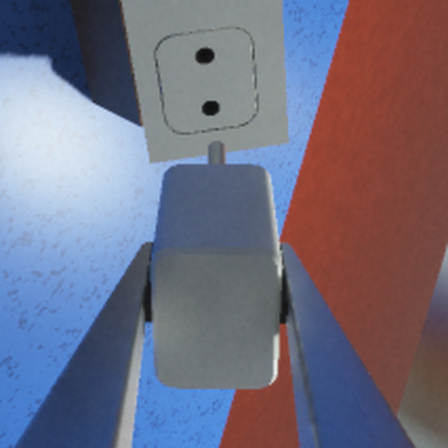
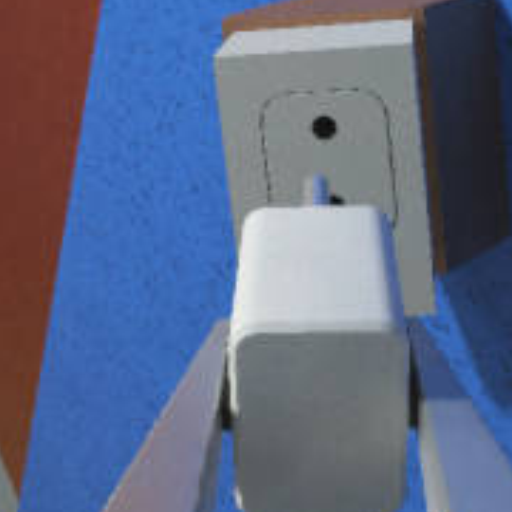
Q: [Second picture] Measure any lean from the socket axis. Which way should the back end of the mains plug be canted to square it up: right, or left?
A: It should be canted left.
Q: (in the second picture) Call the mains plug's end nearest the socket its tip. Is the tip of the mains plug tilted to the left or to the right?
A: The tip is tilted to the left.
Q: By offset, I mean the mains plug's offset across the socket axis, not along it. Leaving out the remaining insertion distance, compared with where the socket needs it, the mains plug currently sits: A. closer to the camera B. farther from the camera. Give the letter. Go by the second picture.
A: A
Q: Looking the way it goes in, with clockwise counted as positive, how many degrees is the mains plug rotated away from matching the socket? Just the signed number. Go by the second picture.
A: +6
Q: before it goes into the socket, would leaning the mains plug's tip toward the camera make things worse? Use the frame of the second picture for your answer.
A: yes
